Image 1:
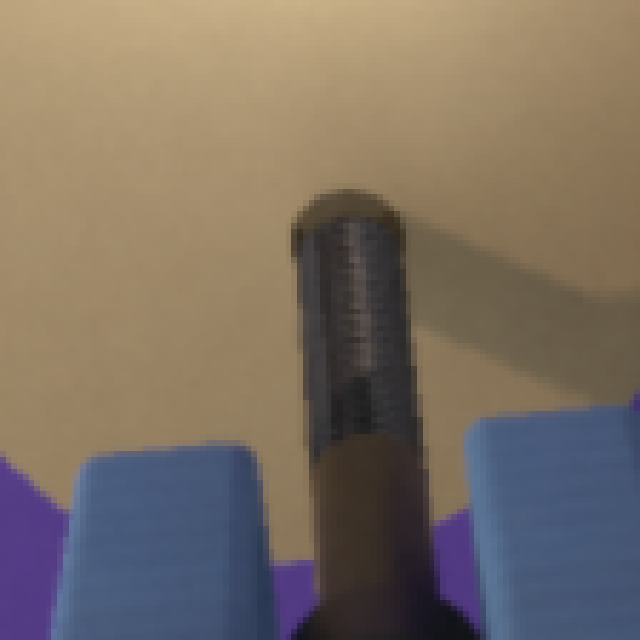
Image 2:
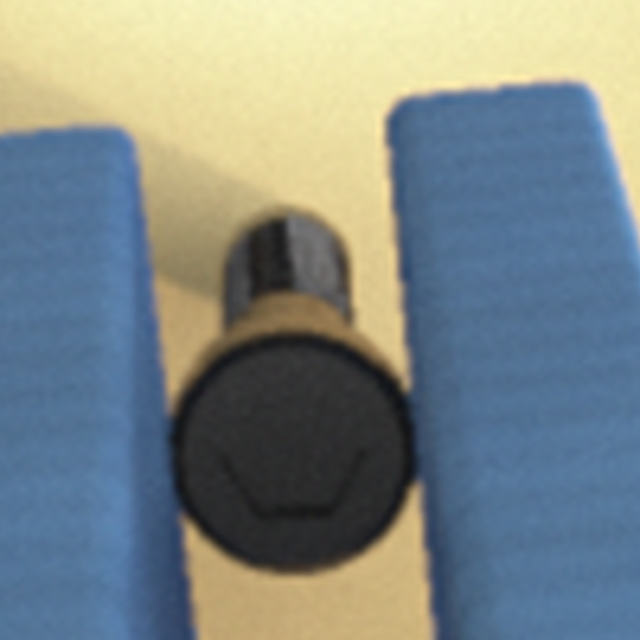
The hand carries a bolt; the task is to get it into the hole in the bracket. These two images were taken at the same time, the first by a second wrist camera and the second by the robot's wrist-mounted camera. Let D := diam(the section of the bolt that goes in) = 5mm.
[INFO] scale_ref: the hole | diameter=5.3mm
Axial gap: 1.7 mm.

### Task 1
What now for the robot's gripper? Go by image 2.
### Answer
It's lined up and straight, so guide it straight in.
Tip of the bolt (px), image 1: x=349, y=261
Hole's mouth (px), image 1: x=348, y=241
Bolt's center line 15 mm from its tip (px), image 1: x=364, y=436
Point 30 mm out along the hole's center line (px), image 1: x=380, y=618
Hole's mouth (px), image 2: x=286, y=271
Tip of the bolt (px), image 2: x=286, y=277
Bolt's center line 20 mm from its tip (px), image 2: x=290, y=368
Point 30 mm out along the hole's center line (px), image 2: x=292, y=414
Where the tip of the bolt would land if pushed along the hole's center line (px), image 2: x=286, y=270
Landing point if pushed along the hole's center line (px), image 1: x=348, y=242
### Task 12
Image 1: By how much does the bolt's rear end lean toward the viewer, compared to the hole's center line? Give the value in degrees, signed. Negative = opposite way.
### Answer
0
